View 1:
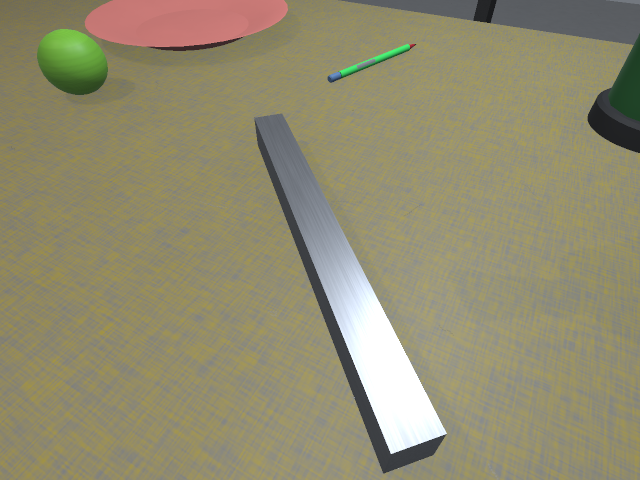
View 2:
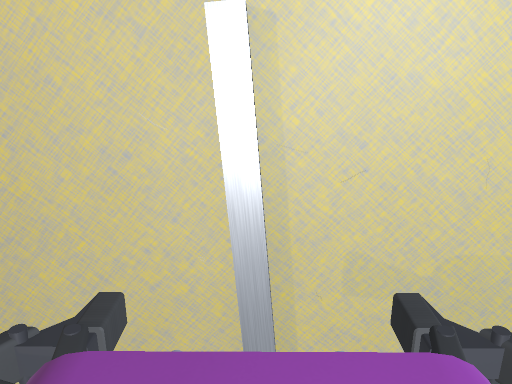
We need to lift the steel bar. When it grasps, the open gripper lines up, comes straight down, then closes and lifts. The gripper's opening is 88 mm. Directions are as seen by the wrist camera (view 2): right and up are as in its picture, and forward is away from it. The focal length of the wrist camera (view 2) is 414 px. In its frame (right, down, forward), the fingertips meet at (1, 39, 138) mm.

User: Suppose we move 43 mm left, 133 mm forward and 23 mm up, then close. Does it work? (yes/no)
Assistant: no

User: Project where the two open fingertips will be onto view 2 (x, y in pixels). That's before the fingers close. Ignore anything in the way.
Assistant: (124, 216) and (259, 216)

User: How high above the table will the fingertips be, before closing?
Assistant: 16 mm
